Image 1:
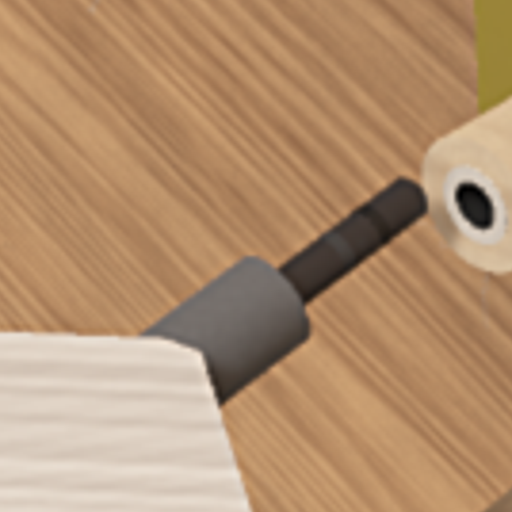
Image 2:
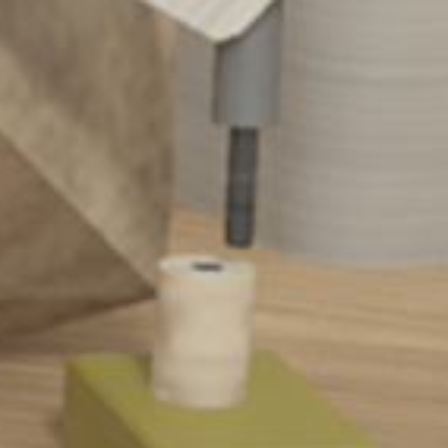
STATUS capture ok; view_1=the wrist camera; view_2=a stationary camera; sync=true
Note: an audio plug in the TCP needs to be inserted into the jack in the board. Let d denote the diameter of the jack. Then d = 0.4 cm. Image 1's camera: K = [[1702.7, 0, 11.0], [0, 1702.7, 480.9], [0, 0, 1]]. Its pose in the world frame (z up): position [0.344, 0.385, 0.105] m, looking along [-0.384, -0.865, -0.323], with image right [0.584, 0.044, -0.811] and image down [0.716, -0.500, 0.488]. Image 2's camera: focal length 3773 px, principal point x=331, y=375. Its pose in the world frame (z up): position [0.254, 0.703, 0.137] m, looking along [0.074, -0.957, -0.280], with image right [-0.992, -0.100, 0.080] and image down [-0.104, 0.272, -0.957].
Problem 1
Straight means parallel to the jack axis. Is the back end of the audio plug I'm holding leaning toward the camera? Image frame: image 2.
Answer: No.
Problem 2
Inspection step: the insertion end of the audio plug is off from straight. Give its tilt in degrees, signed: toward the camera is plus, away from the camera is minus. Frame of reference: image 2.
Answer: 8.6°
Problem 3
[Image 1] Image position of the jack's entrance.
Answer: x=475, y=205
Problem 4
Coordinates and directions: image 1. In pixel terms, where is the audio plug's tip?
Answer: x=416, y=192
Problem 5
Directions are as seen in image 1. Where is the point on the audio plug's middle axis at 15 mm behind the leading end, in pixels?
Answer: x=264, y=307
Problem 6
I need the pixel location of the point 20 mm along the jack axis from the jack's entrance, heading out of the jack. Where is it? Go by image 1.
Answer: x=268, y=330
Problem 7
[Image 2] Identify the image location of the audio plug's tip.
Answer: x=238, y=247
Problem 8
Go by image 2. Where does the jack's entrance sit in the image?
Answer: x=207, y=267
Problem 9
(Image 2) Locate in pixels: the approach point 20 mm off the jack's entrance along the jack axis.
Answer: x=219, y=96
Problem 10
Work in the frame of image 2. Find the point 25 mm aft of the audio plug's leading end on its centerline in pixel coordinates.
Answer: x=249, y=28
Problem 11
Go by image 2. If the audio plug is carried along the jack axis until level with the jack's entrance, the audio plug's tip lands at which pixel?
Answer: x=237, y=270
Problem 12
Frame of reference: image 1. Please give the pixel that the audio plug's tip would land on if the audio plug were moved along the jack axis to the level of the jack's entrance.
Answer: x=442, y=177
